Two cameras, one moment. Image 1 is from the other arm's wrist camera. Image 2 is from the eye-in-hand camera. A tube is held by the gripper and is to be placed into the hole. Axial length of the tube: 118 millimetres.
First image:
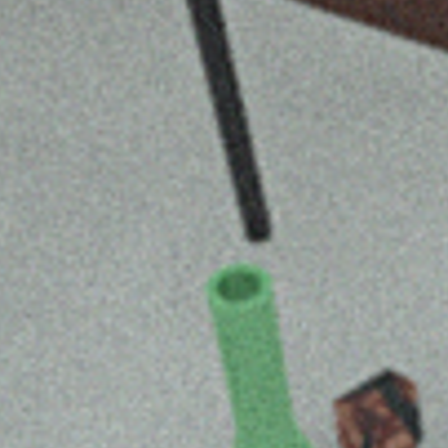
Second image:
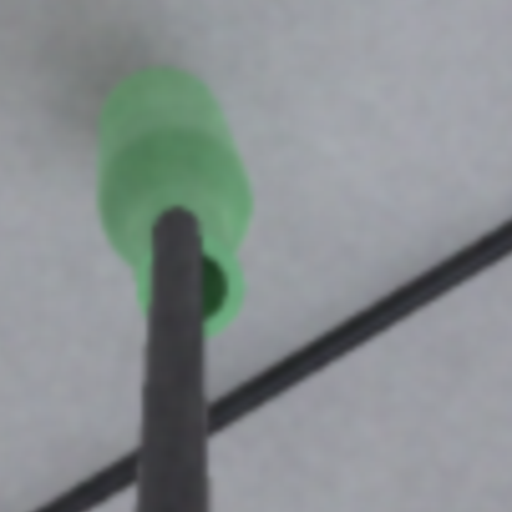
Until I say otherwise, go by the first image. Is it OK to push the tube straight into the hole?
No. Swing the tube's tail end 3 degrees right, pivoting on its leading end. Move the tube 4 mm left and 5 mm towards the camera. Then slide it straight in.
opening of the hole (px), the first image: (238, 286)
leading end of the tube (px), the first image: (259, 234)
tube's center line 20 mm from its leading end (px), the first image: (233, 128)
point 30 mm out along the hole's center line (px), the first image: (208, 126)
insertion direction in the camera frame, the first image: [-0.01, 0.63, 0.78]
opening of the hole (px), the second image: (190, 287)
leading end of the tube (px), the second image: (177, 230)
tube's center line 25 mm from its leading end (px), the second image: (176, 297)
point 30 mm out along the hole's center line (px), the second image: (204, 361)
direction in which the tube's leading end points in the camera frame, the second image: [-0.04, -0.42, 0.91]
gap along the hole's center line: 5 mm
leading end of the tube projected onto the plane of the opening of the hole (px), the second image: (175, 220)
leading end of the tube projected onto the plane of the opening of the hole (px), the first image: (263, 260)
